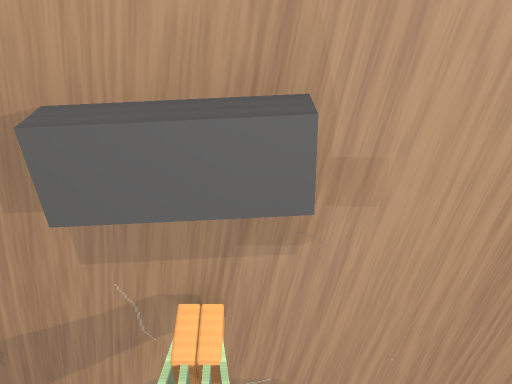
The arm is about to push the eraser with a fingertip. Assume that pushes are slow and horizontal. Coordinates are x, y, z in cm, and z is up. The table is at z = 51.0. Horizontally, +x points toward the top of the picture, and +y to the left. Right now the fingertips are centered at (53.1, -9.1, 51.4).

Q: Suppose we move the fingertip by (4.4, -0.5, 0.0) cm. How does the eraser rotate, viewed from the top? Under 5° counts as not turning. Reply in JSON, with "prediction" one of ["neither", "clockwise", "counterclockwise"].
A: {"prediction": "counterclockwise"}
